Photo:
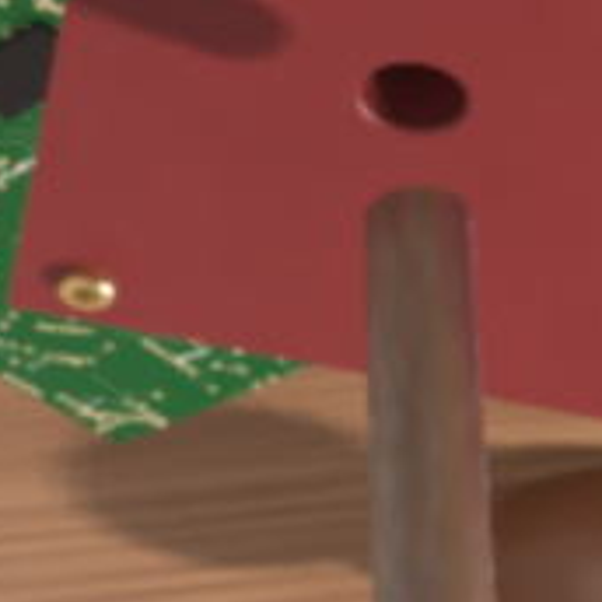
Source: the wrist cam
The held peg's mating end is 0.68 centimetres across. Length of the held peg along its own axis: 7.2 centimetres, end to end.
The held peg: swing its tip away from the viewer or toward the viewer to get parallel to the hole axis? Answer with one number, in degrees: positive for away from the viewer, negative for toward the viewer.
+0.3
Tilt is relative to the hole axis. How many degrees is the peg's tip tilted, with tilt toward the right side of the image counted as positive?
-7.0°
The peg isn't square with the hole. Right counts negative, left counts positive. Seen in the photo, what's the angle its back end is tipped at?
-7.0°
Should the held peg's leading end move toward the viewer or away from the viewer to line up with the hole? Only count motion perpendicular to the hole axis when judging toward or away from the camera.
away
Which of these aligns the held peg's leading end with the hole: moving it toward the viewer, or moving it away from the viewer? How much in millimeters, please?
0.9 mm away
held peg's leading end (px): [417, 217]
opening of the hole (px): [413, 100]
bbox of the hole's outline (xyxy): [360, 65, 466, 133]
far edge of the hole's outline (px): [409, 132]
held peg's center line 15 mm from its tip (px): [426, 422]
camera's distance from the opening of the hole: 13.7 cm
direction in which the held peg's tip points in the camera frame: [-0.12, -0.79, 0.60]
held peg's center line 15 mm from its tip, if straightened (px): [395, 420]
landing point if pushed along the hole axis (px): [431, 93]
